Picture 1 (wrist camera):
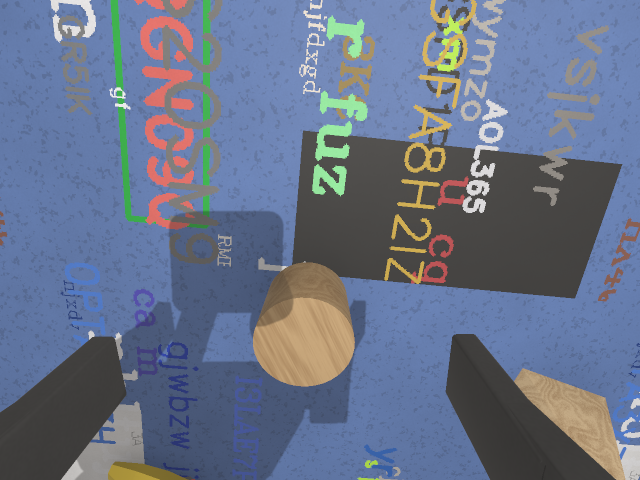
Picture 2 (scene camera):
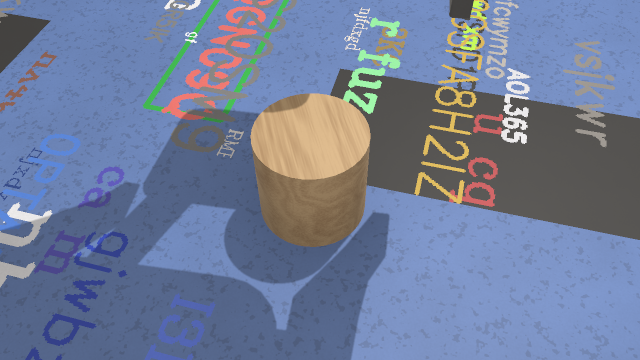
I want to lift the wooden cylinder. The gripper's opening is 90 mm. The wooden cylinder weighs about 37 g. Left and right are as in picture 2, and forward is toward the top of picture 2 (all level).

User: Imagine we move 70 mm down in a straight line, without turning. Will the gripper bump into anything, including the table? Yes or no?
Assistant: No
